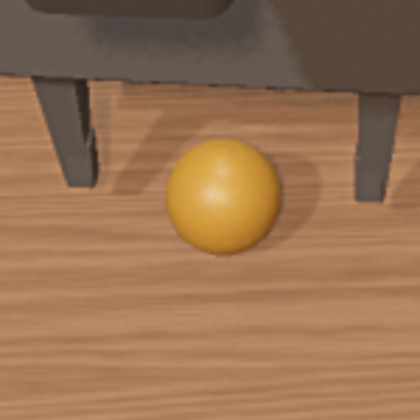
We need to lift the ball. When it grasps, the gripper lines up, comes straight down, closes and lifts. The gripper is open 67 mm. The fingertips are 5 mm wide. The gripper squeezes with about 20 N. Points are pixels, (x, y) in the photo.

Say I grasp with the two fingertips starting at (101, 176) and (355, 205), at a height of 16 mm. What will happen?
It's held firmly, and lifts cleanly.
